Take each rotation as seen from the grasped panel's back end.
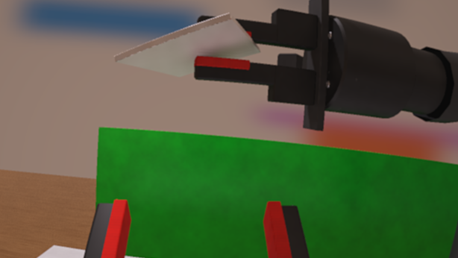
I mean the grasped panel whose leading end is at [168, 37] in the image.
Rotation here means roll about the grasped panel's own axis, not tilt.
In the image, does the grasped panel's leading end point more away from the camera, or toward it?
toward
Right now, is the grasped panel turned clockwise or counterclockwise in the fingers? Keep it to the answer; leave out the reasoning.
clockwise
